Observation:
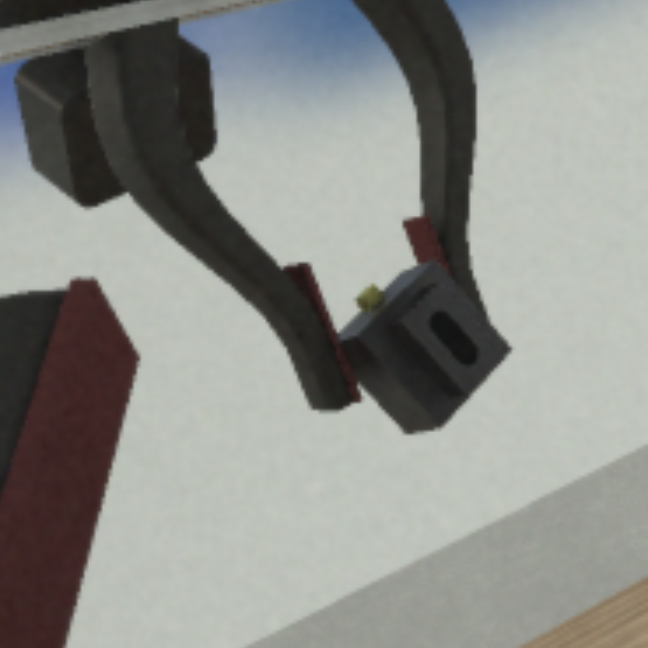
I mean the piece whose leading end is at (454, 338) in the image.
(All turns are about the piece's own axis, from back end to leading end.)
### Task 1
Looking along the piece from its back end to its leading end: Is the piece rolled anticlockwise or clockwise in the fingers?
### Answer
clockwise

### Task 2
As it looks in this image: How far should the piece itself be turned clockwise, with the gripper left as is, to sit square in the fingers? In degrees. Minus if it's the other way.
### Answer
19

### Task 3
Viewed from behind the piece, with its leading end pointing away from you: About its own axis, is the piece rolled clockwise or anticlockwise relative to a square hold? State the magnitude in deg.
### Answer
clockwise, 19°

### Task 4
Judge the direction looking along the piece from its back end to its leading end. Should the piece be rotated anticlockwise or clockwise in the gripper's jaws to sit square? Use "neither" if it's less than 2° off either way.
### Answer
anticlockwise
